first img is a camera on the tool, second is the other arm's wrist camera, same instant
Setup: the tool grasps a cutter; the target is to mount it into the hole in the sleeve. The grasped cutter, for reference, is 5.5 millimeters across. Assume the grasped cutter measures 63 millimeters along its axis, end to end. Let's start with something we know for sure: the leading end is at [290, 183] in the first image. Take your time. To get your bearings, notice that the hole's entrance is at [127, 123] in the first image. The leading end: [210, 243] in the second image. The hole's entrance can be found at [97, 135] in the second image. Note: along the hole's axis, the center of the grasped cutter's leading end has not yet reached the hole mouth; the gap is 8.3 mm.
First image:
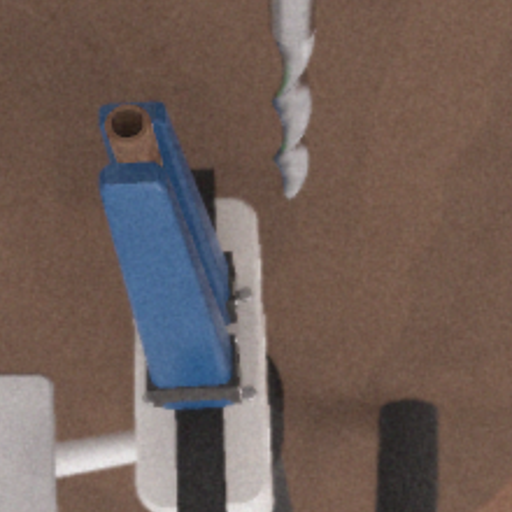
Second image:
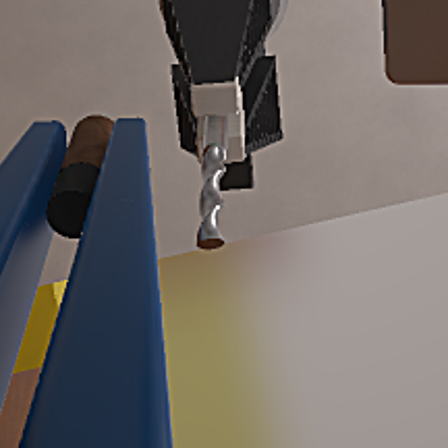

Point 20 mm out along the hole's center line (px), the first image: [101, 42]
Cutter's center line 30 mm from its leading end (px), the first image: [291, 54]
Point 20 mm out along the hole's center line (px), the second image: [111, 87]
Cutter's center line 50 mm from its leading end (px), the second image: [215, 123]
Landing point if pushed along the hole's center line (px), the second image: [209, 270]
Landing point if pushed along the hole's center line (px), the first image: [290, 209]
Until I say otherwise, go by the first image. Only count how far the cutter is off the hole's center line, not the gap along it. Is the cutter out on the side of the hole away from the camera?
No
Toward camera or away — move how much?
21.9 mm away from the camera.
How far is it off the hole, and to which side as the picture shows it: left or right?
25.6 mm to the right
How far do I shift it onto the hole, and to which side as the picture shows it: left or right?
25.6 mm to the left
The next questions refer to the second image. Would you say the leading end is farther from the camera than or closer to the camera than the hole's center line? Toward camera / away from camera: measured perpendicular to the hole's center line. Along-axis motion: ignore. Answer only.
Farther
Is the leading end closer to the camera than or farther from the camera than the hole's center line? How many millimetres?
Farther, 24.3 mm
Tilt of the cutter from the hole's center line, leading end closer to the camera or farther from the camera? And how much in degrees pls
0°
